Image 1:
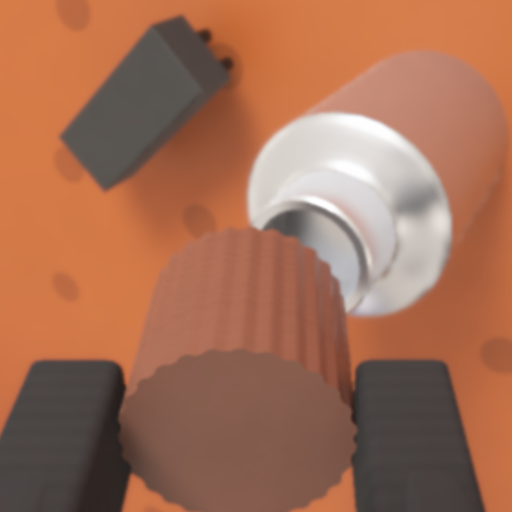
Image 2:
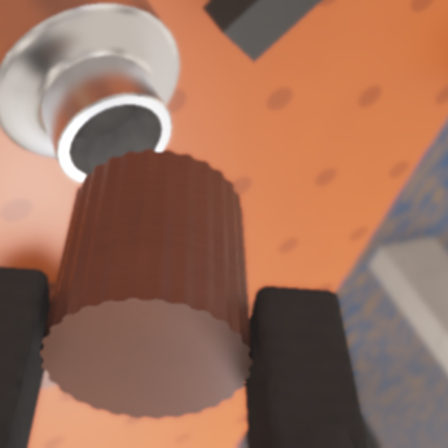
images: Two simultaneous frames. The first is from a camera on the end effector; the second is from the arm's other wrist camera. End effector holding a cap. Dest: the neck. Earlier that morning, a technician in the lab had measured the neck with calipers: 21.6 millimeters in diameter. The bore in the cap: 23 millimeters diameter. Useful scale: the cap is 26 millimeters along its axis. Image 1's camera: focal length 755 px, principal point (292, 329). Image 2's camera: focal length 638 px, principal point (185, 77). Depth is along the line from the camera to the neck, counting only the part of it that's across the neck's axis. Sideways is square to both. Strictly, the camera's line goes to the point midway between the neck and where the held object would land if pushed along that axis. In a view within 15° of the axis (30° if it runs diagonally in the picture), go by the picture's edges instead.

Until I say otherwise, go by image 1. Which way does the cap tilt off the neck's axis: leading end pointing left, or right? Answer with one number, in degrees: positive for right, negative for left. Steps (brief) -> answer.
Leading end at (248, 311)
20 mm back along its center line: (240, 407)
If it were straight, that would be at (171, 390)
The difference has a component of 61.1 px right
At about 8.34 px/mm, that's 61.1 / 8.34 = 7.3 mm
Its back end leans asin(7.3 / 20) = 21° that way, so its leading end points left
=> -21
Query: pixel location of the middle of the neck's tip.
(306, 261)
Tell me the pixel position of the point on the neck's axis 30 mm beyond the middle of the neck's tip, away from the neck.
(211, 362)
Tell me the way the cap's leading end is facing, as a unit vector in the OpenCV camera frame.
[0.00, -0.59, 0.81]
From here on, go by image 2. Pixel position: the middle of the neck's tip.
(116, 142)
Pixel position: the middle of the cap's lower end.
(158, 212)
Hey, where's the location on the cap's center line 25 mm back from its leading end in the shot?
(146, 357)
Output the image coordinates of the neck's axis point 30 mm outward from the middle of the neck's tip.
(181, 279)
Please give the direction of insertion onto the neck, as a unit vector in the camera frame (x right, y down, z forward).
[-0.39, -0.59, 0.70]
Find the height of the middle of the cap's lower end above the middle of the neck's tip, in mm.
17.3 mm
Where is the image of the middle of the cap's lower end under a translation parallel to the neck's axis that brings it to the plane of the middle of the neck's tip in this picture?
(123, 141)
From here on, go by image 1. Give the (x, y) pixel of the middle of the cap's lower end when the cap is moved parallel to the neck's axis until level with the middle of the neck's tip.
(299, 259)
